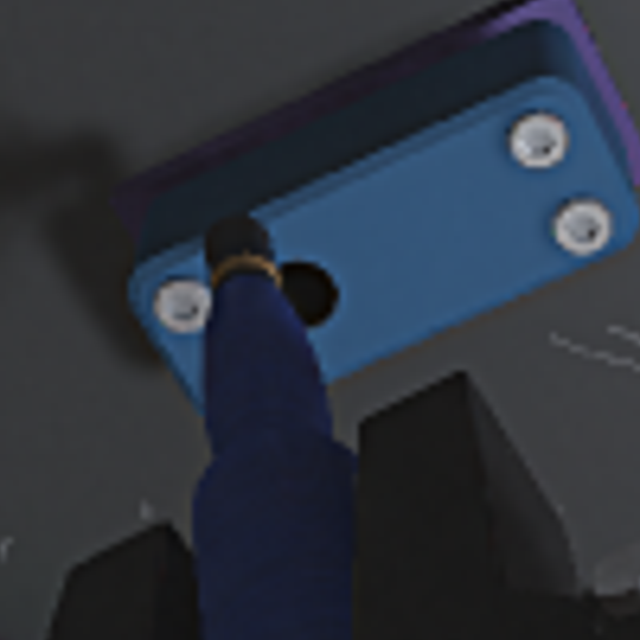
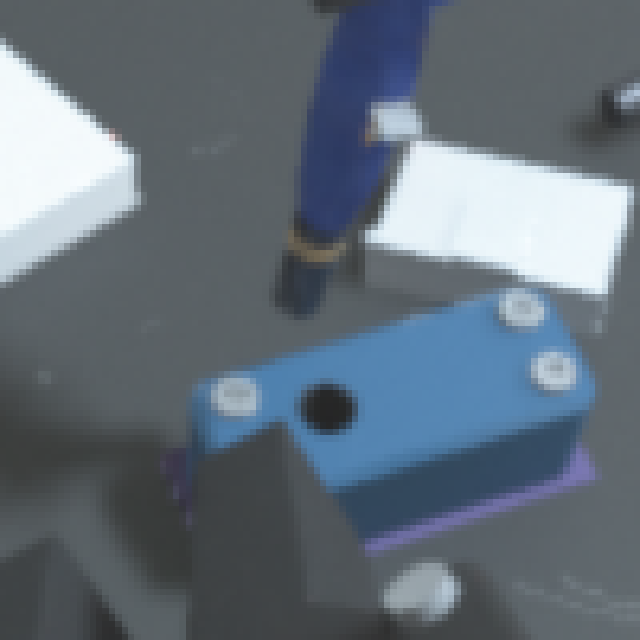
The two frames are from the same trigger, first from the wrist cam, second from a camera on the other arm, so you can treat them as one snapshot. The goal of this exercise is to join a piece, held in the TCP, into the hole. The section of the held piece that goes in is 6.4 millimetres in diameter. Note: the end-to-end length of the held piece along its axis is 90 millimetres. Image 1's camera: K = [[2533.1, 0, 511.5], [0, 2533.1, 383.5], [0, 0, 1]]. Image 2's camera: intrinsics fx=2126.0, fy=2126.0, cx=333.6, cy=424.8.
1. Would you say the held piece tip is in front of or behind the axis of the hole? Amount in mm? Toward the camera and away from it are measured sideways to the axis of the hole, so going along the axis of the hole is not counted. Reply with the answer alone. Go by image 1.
In front, 8.8 mm
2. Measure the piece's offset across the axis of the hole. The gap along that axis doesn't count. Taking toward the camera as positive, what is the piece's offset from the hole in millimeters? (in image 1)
8.8 mm
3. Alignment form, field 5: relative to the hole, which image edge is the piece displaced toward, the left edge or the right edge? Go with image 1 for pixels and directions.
Left edge
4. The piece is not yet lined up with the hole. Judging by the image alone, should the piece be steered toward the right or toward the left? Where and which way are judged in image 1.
Toward the right
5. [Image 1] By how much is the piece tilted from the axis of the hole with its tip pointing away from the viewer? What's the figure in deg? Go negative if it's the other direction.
4.3
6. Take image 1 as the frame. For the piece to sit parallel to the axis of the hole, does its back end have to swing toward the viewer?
No
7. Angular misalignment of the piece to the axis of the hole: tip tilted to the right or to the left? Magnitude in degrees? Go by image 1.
Left, 6.7°
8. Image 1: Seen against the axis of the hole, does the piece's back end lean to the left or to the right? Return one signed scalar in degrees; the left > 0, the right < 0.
-6.7
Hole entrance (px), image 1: (299, 296)
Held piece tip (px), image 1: (237, 244)
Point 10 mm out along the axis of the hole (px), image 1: (294, 339)
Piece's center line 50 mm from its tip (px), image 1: (277, 468)
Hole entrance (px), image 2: (327, 408)
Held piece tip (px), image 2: (296, 298)
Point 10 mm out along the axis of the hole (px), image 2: (333, 364)
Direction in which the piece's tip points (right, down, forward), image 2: [-0.21, 0.55, 0.81]
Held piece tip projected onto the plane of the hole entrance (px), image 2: (292, 340)
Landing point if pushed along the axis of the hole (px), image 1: (243, 206)
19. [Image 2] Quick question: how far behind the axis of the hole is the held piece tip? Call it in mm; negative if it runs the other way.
9.6
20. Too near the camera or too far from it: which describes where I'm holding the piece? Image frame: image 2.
Too far from it.
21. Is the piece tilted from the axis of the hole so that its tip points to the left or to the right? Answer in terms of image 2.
Left
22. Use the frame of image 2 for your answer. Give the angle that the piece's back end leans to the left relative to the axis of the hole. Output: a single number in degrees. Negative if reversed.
-7.2
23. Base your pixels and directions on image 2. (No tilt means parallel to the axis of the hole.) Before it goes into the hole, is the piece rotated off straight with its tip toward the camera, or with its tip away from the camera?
It's rotated with its tip toward the camera.
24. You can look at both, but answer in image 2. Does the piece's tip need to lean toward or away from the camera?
It needs to lean away from the camera.
